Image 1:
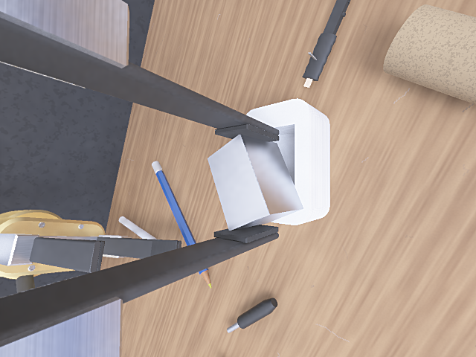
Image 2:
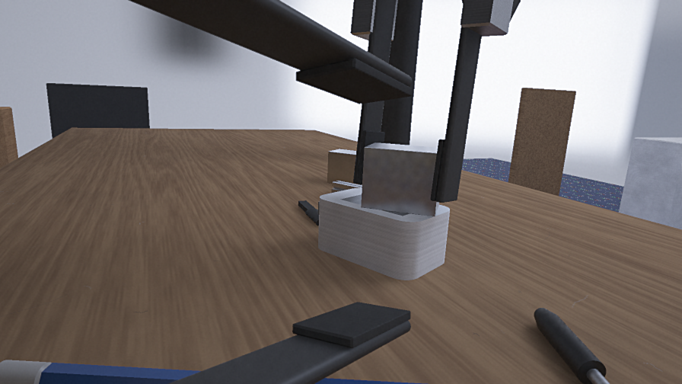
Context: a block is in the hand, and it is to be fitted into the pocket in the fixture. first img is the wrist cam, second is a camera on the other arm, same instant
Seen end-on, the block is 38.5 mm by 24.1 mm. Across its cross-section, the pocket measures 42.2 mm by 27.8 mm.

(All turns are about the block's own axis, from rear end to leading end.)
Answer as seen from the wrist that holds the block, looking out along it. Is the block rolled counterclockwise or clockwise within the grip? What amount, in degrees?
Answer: Counterclockwise, 24.2 deg
